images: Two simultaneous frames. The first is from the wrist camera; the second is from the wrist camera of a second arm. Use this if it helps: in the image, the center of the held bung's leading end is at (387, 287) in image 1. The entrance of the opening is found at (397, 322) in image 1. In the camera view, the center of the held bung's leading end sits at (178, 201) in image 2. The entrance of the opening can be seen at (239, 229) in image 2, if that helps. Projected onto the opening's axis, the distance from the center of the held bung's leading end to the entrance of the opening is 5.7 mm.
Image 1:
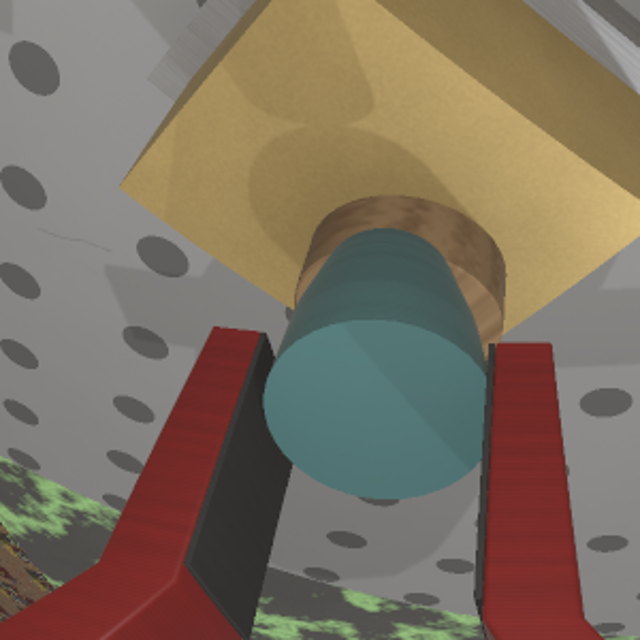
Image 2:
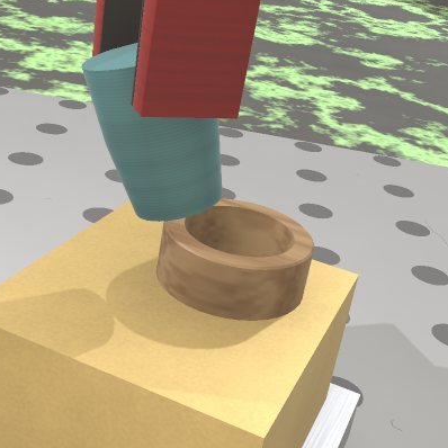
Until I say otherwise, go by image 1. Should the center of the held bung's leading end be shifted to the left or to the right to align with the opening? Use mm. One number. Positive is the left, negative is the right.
-2.1

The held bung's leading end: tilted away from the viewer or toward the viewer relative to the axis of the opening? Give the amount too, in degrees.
20 deg away

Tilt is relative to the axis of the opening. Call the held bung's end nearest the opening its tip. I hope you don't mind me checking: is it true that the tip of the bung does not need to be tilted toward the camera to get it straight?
No

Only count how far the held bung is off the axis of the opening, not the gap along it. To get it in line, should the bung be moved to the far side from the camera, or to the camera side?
To the far side from the camera, 13.3 mm.

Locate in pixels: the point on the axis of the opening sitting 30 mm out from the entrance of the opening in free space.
(367, 495)

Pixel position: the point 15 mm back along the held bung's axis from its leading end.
(384, 344)

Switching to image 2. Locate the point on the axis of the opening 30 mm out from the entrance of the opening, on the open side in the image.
(267, 86)

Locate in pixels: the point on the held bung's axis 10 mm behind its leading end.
(167, 153)

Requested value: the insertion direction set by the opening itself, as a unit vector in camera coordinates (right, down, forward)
[-0.16, 0.92, 0.37]

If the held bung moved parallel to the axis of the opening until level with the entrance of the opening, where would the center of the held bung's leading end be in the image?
(174, 228)

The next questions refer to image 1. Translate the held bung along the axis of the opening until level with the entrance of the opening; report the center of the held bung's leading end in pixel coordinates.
(393, 257)

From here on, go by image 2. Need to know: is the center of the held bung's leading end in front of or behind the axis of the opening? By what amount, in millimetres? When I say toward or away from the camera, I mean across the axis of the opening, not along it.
4.4 mm in front

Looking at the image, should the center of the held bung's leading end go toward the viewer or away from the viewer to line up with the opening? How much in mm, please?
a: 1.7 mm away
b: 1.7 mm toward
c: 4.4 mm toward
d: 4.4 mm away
d
